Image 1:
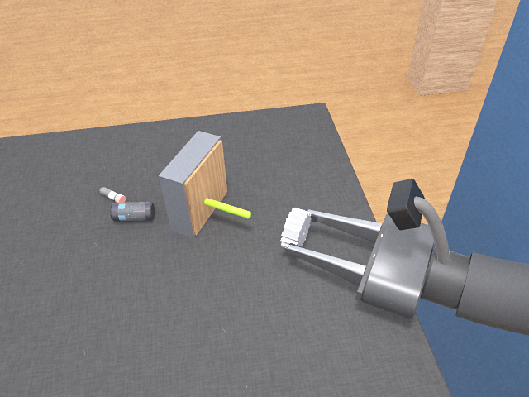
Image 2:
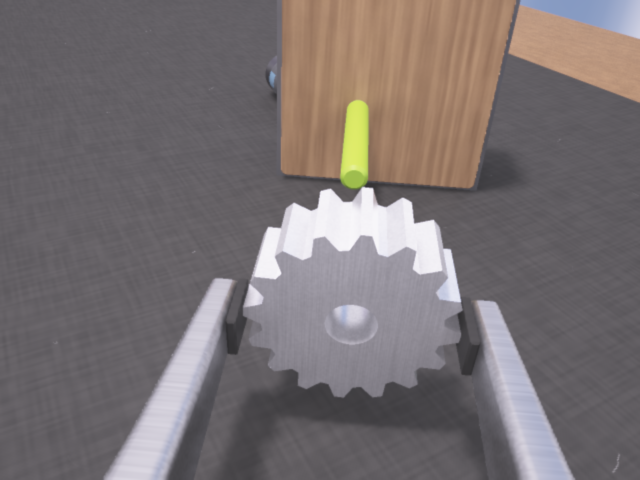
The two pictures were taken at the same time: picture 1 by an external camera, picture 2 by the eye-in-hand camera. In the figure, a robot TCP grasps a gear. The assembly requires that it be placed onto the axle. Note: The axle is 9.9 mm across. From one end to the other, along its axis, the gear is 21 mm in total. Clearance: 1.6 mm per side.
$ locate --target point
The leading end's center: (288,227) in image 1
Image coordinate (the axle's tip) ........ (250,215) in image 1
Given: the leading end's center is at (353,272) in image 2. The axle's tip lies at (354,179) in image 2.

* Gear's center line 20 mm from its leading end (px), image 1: (303,231)
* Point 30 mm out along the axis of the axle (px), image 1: (270,222)
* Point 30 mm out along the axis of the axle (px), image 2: (351,223)
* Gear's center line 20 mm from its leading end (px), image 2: (351,322)
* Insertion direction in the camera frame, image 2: [0.08, -0.56, 0.83]
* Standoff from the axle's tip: 55 mm
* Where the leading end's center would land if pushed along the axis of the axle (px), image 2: (357,179)
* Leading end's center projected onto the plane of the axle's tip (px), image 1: (250,214)
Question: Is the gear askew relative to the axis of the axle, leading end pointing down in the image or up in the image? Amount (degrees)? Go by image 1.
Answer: 0°
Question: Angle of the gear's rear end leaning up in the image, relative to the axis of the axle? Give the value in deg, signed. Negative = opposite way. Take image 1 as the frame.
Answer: 0
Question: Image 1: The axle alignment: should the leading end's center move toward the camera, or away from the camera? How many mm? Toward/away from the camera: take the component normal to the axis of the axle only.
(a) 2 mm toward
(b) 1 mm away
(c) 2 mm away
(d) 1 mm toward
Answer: d
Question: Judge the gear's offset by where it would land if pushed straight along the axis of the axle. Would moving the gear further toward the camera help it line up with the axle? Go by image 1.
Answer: Yes
